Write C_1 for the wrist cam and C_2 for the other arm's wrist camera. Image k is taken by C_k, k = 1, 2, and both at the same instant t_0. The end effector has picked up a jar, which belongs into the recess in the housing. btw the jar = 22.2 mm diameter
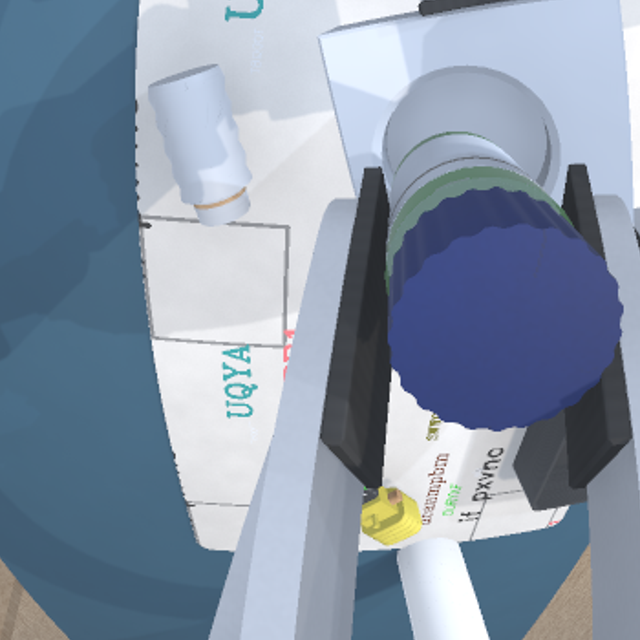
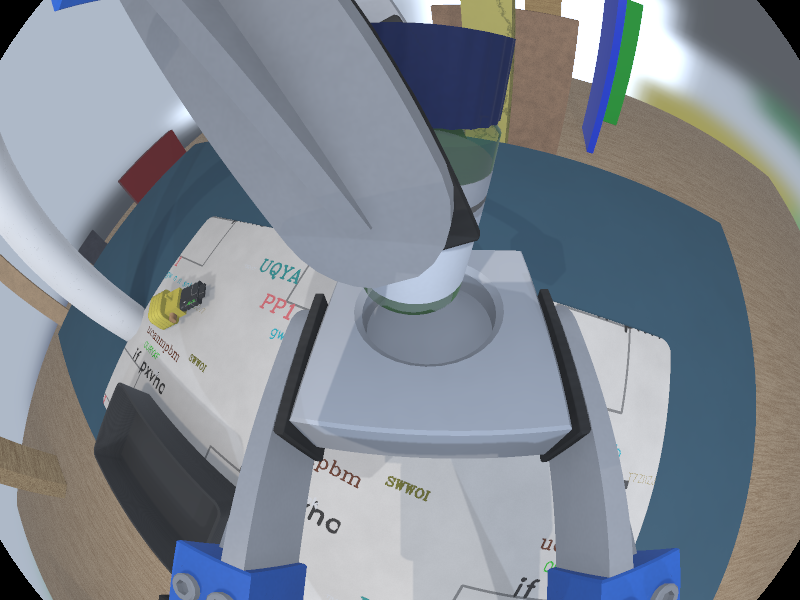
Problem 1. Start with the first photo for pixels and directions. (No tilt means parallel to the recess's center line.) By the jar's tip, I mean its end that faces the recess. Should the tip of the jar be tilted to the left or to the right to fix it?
The tip should be tilted to the right.

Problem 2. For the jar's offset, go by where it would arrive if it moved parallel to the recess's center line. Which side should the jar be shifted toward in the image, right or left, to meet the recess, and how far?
Right, 1.7 mm

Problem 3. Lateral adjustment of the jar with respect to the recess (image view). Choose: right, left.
Right

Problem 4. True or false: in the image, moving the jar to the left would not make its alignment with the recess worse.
False

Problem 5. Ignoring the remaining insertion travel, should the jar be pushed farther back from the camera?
No.

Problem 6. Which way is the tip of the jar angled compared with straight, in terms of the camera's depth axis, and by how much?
Away from the camera, 10°
